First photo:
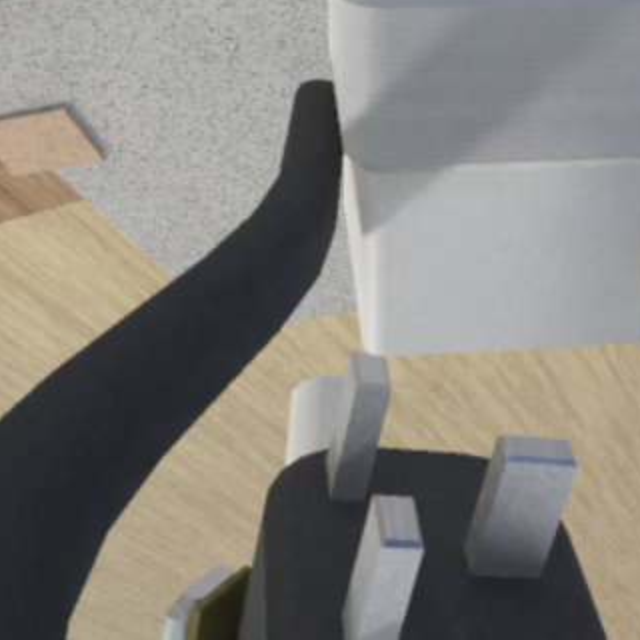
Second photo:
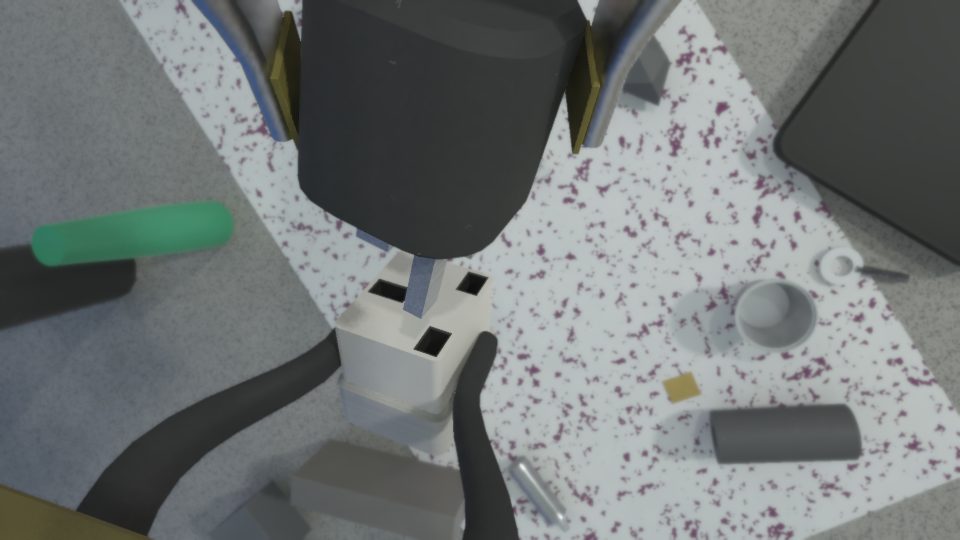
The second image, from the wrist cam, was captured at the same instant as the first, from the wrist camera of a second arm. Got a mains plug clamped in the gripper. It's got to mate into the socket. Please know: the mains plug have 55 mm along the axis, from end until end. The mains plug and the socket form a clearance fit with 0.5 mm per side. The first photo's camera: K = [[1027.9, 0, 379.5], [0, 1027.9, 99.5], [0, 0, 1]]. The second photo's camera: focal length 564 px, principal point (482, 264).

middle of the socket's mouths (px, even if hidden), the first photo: (481, 258)
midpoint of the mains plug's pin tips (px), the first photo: (471, 442)
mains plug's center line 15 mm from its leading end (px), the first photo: (440, 548)
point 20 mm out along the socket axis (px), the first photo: (474, 414)
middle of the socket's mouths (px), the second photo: (417, 299)
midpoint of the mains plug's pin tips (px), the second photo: (406, 256)
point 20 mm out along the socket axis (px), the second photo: (415, 230)
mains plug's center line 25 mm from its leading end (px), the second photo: (426, 154)
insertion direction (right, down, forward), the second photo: [-0.04, 0.79, 0.61]
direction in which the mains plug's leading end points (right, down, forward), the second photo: [-0.23, 0.74, 0.63]
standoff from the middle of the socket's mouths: 18.0 mm
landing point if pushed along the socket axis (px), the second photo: (410, 318)
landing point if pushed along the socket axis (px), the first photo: (478, 294)
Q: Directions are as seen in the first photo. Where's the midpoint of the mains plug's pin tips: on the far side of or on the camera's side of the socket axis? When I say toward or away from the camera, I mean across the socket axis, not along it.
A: camera's side
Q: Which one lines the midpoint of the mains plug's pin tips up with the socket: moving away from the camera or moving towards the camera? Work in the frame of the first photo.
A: away
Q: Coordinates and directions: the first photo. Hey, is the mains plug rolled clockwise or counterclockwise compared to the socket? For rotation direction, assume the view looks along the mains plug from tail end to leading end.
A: clockwise
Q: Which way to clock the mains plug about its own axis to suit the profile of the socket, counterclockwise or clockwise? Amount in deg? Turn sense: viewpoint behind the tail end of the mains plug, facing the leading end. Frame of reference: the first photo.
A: 2 degrees counterclockwise
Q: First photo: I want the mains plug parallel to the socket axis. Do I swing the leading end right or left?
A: left
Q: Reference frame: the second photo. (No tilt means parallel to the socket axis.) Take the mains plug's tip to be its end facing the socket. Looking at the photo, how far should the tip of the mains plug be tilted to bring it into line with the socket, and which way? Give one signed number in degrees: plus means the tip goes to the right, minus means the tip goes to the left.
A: 11°
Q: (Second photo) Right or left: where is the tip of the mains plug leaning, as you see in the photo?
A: left
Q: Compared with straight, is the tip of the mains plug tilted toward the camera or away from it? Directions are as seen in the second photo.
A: The tip is tilted 4° away from the camera.
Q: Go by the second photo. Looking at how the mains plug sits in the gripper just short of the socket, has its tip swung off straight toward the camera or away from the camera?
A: Its tip has swung 4° away from the camera.
